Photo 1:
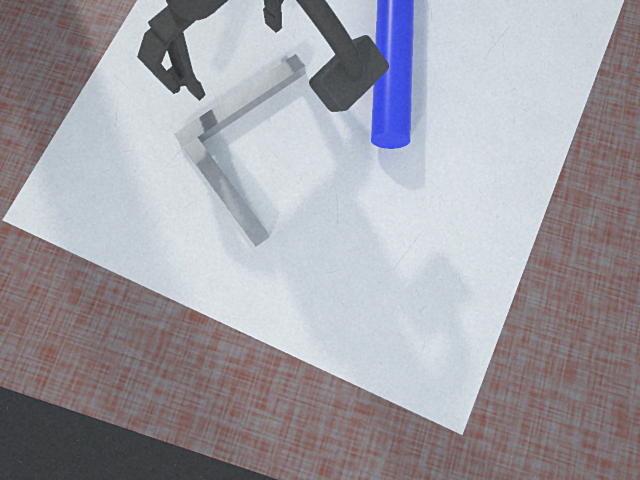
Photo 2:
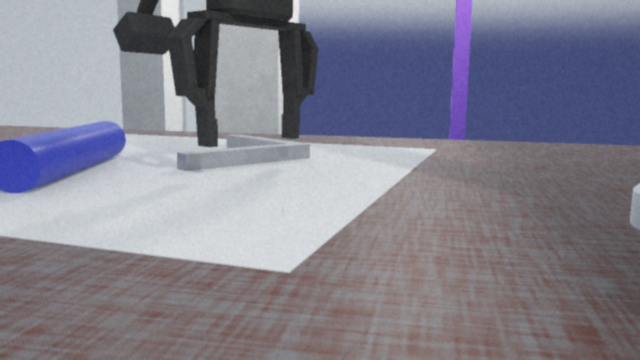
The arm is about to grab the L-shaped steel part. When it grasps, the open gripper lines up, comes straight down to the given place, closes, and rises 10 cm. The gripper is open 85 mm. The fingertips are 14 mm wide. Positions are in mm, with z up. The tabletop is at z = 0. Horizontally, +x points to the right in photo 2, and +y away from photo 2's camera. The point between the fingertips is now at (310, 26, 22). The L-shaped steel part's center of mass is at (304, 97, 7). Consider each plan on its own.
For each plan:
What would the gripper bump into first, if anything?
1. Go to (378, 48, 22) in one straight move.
Nothing
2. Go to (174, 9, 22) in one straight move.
The rod
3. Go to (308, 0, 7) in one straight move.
Nothing
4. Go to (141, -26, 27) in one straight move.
The rod
